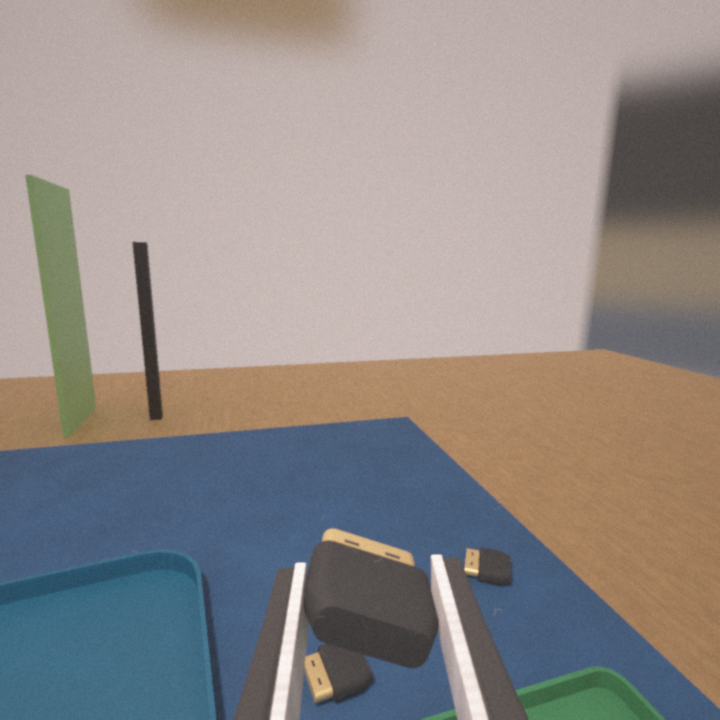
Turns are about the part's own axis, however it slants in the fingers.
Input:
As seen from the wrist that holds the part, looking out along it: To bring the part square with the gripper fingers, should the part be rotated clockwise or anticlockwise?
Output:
anticlockwise
